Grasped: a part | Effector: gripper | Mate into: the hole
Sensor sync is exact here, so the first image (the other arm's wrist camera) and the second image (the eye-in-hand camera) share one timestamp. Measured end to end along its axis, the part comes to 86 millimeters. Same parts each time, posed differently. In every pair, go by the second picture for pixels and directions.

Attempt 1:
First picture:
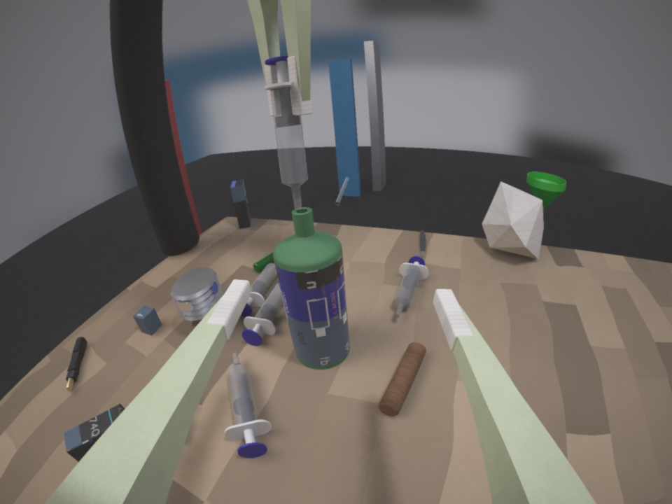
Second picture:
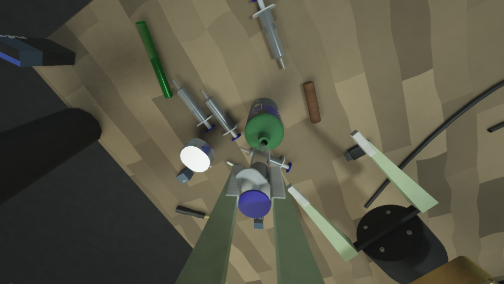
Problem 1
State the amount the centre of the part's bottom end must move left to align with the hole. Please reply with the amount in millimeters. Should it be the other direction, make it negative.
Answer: -1.1

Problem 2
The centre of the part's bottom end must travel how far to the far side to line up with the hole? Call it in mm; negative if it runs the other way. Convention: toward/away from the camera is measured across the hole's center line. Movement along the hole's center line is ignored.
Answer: -1.4

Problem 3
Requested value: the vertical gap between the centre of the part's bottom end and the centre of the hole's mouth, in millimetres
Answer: 1.9

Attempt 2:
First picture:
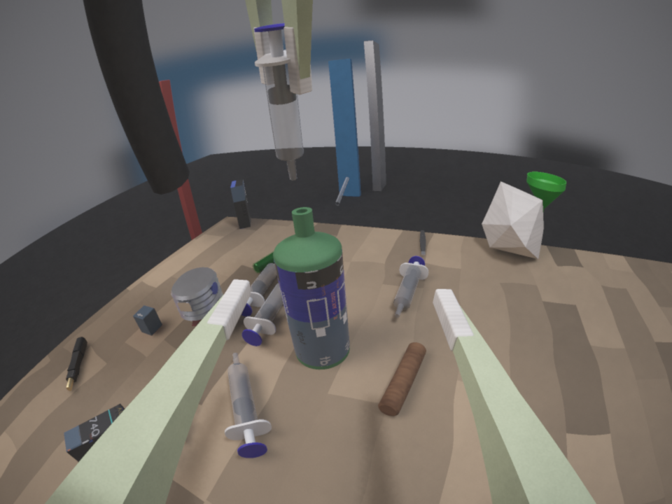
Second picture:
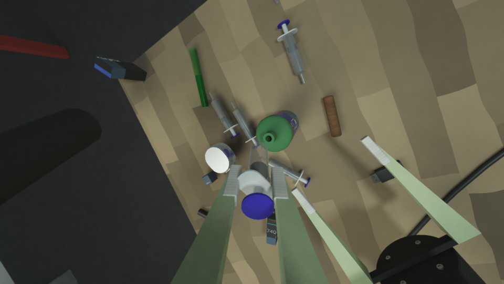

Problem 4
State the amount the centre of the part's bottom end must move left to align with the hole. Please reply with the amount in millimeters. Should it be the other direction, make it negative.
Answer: -4.6

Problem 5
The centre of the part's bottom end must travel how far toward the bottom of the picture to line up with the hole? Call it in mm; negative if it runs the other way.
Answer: 0.4

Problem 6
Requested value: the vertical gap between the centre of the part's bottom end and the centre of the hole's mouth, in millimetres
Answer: 19.2

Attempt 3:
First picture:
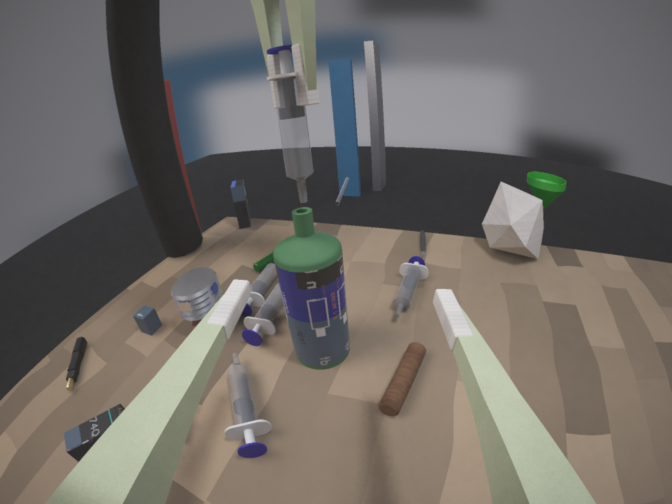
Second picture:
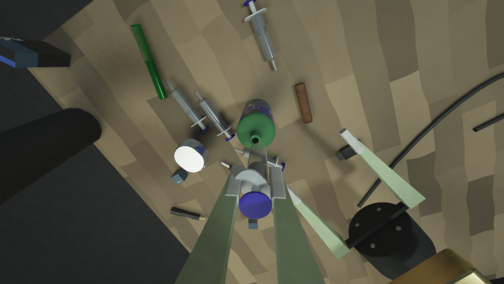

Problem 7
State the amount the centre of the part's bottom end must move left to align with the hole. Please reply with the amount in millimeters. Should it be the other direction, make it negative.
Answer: 3.4

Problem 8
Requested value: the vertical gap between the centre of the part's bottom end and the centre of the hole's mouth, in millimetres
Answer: 6.5
